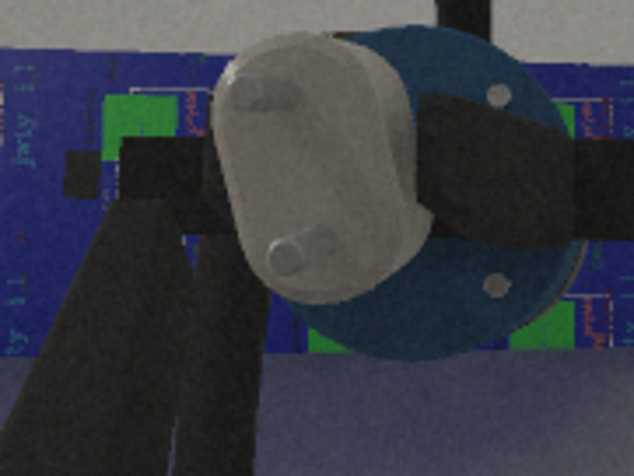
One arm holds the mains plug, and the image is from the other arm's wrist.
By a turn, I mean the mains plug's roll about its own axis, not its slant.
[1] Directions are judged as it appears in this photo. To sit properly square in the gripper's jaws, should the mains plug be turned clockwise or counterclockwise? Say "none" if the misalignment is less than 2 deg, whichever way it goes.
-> Clockwise
